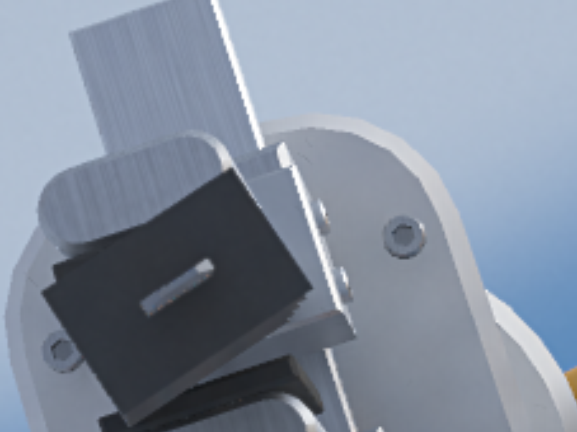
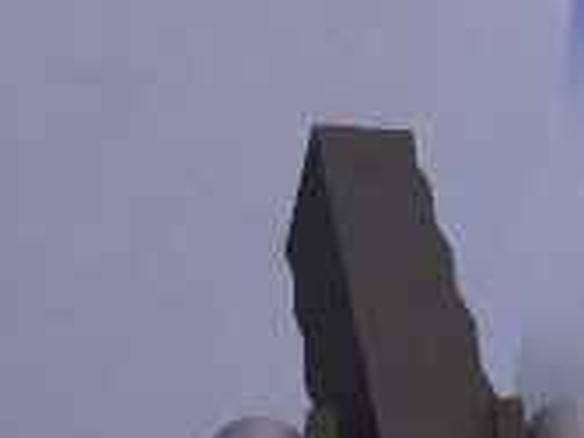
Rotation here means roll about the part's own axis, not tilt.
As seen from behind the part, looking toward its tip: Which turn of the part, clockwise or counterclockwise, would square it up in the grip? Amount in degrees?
counterclockwise, 17°
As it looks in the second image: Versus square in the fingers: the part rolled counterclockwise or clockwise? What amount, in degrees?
clockwise, 17°
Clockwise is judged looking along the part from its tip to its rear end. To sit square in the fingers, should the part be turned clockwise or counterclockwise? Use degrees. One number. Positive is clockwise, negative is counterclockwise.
17
